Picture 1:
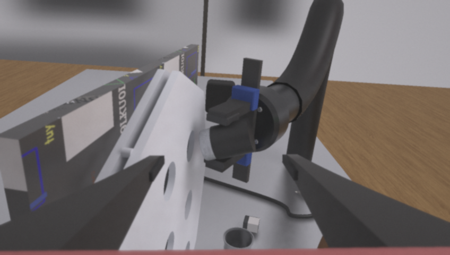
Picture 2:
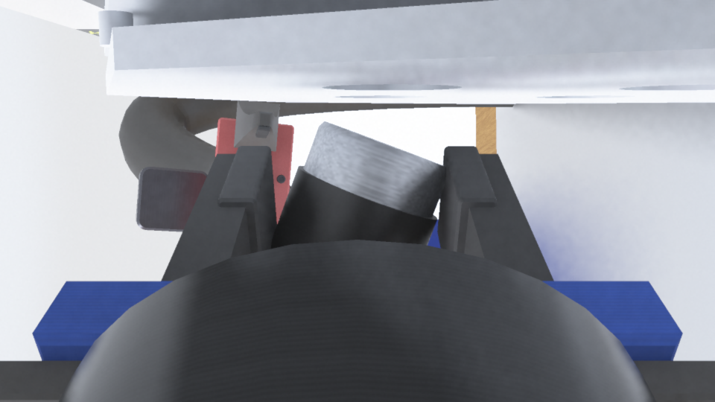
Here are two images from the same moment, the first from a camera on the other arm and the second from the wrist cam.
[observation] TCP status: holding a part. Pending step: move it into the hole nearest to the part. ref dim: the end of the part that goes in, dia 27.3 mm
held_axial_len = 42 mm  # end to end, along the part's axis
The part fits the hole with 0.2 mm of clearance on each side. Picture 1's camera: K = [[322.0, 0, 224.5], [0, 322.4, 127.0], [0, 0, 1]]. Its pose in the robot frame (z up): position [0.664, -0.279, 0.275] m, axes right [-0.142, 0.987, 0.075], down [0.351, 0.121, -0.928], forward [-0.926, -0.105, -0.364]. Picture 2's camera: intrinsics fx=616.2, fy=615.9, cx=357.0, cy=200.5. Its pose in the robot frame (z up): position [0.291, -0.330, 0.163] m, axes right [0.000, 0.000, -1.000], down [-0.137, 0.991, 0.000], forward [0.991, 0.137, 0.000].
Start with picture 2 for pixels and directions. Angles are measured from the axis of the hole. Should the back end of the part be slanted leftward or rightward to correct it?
It should be slanted rightward.
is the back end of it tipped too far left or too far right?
left
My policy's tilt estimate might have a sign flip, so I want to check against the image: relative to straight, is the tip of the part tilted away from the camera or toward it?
The tip is tilted away from the camera.
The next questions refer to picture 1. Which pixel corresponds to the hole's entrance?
(190, 146)
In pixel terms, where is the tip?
(204, 145)
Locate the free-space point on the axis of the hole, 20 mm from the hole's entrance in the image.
(213, 149)
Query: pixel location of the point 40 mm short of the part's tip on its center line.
(248, 135)
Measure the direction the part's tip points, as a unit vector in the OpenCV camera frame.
[-0.95, 0.22, 0.21]
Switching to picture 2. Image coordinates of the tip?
(386, 144)
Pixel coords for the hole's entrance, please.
(391, 87)
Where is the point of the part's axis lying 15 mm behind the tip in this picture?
(359, 214)
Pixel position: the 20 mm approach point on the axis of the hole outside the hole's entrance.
(390, 187)
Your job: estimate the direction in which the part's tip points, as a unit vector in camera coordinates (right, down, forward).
[0.35, -0.93, -0.11]
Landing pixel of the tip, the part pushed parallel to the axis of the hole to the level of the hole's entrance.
(386, 87)
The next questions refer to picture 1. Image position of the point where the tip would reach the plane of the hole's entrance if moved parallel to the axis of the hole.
(191, 143)
